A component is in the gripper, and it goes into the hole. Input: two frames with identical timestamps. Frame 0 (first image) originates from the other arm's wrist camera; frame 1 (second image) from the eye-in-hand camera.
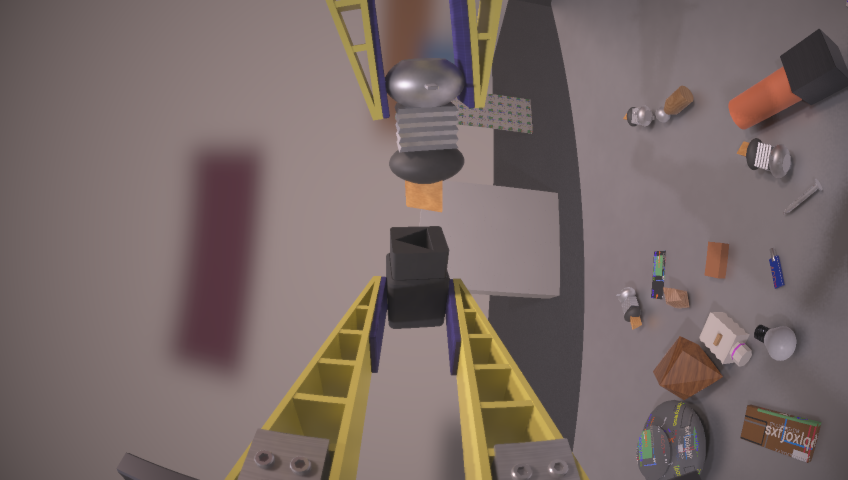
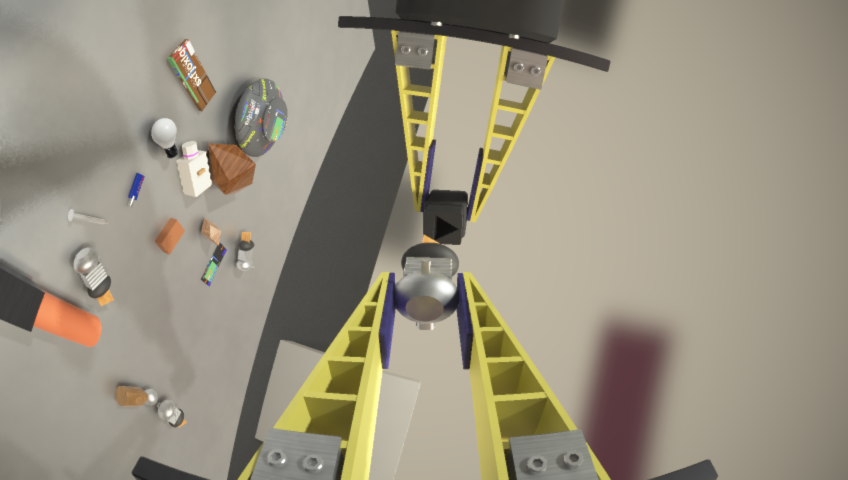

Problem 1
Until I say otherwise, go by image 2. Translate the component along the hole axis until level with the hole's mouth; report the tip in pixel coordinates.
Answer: (434, 238)

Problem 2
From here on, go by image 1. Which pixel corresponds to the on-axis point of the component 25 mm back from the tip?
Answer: (426, 139)

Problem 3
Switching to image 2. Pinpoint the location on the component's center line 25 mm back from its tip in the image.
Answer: (428, 272)

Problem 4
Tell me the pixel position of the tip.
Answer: (431, 247)

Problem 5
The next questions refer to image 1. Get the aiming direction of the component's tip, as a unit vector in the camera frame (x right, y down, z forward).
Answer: [0.04, 0.84, 0.54]

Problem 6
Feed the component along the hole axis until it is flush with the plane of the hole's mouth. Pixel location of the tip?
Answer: (426, 230)

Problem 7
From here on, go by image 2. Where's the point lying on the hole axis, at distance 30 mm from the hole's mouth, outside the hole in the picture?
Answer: (434, 253)

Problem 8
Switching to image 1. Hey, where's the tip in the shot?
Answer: (428, 204)

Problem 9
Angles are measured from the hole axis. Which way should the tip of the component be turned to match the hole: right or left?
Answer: Left

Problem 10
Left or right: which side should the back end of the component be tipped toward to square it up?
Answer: Right

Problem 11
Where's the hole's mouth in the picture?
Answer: (418, 239)

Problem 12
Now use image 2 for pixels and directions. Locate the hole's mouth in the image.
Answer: (442, 228)

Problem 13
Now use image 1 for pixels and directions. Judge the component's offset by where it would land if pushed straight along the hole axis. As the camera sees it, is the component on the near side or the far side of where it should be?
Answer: the far side

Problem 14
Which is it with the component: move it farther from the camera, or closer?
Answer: Move it closer to the camera, 6.6 mm.

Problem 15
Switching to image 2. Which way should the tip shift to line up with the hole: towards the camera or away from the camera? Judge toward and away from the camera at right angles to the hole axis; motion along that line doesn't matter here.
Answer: Towards

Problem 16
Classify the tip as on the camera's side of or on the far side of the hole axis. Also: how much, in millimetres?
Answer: 6.8 mm to the far side
